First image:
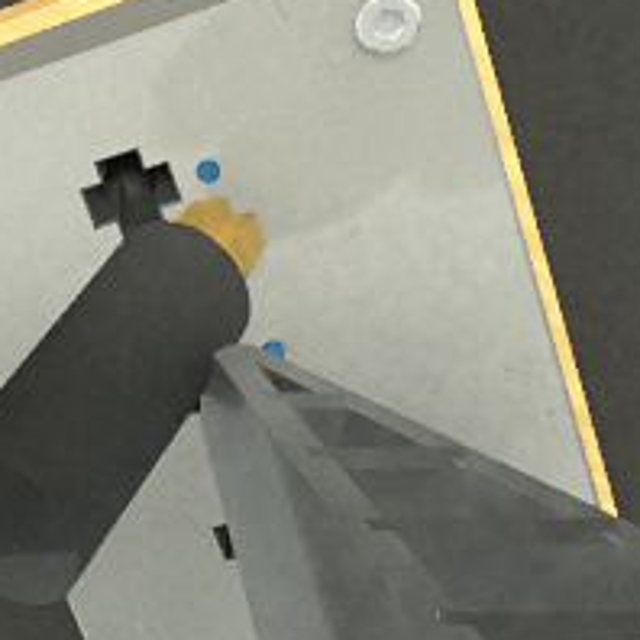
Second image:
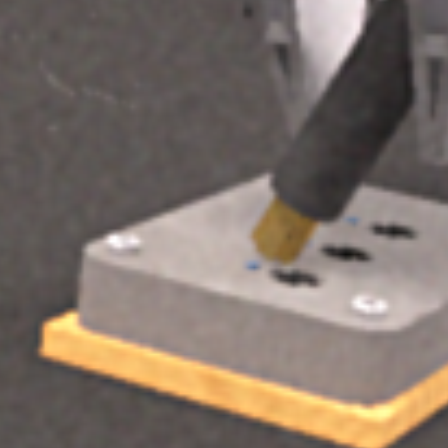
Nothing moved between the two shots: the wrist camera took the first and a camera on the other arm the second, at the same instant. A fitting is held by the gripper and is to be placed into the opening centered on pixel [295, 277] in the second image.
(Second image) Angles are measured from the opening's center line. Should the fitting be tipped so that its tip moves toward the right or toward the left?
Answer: Its tip should move toward the right.

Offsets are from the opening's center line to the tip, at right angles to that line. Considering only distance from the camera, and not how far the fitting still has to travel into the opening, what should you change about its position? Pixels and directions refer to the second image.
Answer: Move it closer to the camera

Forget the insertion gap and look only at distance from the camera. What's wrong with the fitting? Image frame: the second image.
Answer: Too far from the camera.

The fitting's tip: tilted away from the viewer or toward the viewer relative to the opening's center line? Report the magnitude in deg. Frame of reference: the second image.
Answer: Away, 10°

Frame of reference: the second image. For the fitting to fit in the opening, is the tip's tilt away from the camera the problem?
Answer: Yes

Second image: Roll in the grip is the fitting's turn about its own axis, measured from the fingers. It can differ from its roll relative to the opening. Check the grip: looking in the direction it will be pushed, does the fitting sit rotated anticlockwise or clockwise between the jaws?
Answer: It sits rotated anticlockwise between the jaws.

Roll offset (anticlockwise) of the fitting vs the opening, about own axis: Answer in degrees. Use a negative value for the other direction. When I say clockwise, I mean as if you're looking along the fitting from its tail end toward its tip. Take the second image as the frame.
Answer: +2
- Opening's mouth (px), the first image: (131, 195)
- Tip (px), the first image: (224, 232)
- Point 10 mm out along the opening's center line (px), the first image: (129, 244)
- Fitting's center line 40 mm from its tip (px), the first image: (7, 522)
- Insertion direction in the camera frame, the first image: [0.14, -0.46, 0.88]
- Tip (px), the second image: (271, 250)
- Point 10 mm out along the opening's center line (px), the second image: (307, 207)
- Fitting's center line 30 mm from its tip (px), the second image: (386, 70)
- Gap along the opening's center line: 1 mm
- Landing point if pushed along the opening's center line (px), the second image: (270, 260)
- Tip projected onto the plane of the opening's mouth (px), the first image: (223, 225)
